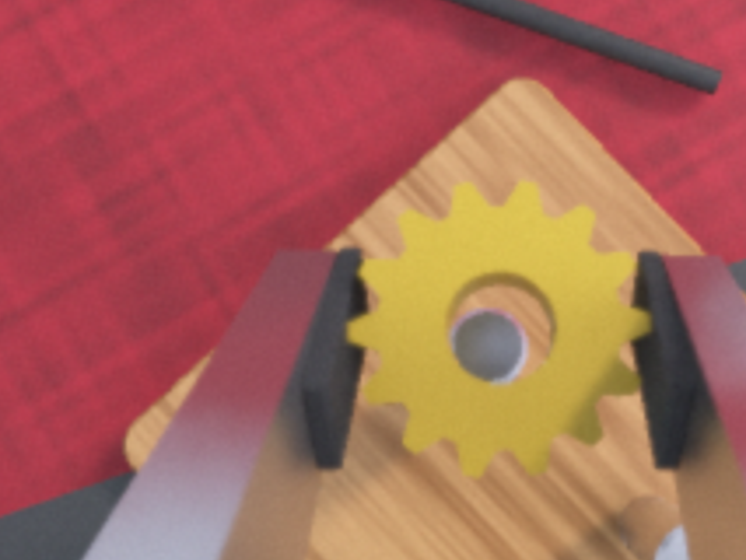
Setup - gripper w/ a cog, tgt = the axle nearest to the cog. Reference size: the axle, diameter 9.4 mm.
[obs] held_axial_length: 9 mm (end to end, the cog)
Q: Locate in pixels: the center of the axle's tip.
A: [487, 346]
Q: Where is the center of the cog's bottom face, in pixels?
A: [500, 335]
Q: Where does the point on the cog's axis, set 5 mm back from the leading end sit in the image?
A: [500, 331]
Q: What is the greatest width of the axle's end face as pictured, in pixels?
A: 69 px
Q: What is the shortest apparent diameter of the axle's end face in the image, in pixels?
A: 69 px
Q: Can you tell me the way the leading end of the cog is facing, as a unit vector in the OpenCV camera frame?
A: [-0.04, 0.07, 1.00]
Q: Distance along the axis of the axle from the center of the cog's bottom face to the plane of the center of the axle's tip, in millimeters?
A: Can't tell exactly when looking along the axis: about 6 to 17 mm. A look from the side would settle it.
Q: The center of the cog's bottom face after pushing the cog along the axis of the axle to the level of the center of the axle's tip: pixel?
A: [500, 343]
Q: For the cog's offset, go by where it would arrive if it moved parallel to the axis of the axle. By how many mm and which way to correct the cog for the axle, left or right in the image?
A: 1.4 mm left
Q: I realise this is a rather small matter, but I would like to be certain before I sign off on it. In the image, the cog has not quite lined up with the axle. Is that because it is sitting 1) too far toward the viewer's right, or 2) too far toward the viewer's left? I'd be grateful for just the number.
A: 1
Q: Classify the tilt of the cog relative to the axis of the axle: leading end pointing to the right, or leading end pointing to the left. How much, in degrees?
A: 0 degrees
